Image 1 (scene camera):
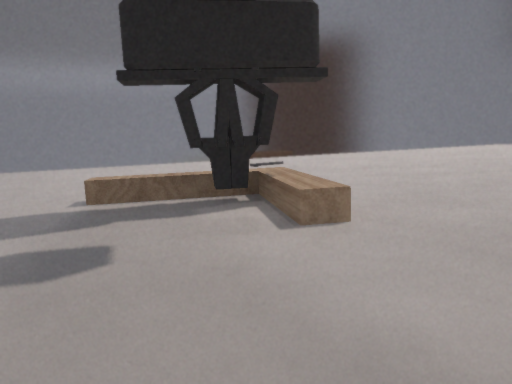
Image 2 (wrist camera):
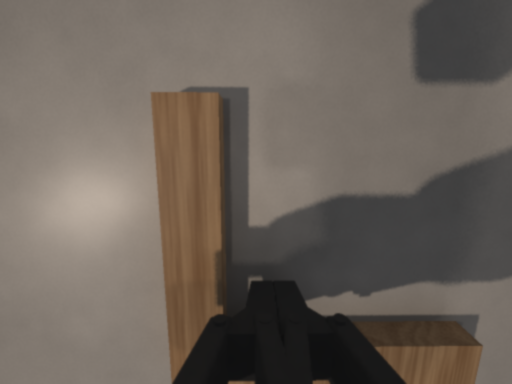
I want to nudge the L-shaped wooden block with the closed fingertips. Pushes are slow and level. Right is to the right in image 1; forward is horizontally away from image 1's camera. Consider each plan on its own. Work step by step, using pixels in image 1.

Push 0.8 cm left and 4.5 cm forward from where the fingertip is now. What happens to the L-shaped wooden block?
Center of mass: [231, 186]
Path: [230, 186] to [224, 179]
Looking along the push, its line passes 0.1 cm left of the center of mass.
That leaves almost no lever to turn it.
Answer: It slides along with almost no turn.

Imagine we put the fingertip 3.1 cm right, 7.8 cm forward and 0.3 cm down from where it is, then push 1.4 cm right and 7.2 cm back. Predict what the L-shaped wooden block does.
Center of mass: [231, 186]
Path: [273, 177] to [299, 187]
Looking along the push, its line passes 4.5 cm left of the center of mass.
Pushing on the left turns it clockwise.
Answer: It slides, and turns clockwise by about 25° (seen from above).

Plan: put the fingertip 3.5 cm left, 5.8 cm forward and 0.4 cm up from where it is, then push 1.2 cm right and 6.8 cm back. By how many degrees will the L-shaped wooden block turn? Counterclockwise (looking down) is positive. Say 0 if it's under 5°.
Center of mass: [231, 186]
Path: [191, 175] to [193, 184]
Looking along the push, its line passes 2.4 cm right of the center of mass.
Pushing on the right turns it counterclockwise.
Answer: 19

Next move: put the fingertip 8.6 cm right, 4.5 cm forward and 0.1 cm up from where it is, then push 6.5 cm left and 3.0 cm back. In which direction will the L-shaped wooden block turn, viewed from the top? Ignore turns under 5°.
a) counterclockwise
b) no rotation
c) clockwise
Center of mass: [231, 186]
Path: [348, 173] to [262, 181]
Looking along the push, its line passes 0.3 cm right of the center of mass.
That leaves almost no lever to turn it.
Answer: b

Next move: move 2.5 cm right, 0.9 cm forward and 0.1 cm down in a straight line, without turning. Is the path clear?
Path of the gripper's tip: [230, 186] to [269, 185]
Height above the table: 0.8 cm to 0.7 cm
After 1.1 cm, a finger hits the L-shaped wooden block at [265, 174].
Answer: No.
